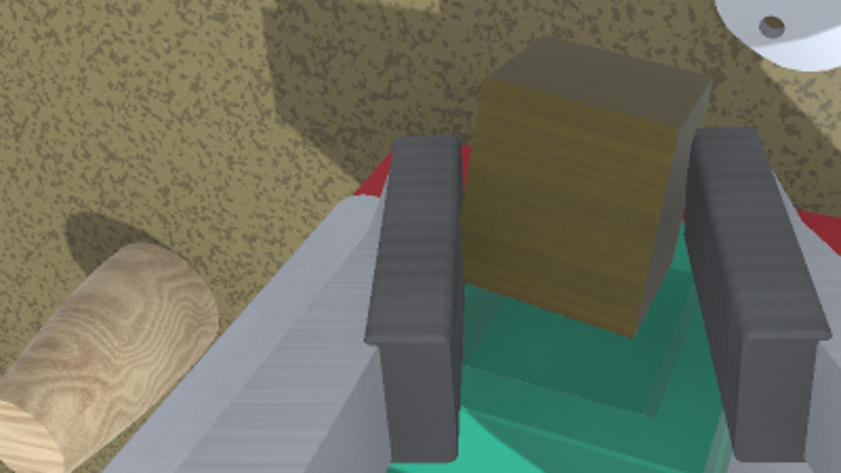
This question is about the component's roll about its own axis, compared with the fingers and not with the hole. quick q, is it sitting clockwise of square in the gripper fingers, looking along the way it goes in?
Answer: yes

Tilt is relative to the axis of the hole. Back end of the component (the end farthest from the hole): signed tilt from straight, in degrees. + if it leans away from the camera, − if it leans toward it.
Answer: 10.8°

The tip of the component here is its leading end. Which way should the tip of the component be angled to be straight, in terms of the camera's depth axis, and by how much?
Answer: Away from the camera, 10.8°

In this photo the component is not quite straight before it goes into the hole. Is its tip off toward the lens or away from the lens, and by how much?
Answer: Toward the lens, 10.8°

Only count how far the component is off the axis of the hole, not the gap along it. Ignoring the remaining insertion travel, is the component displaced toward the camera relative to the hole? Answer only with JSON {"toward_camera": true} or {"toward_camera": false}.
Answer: {"toward_camera": true}

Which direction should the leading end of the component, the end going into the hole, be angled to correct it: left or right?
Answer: right
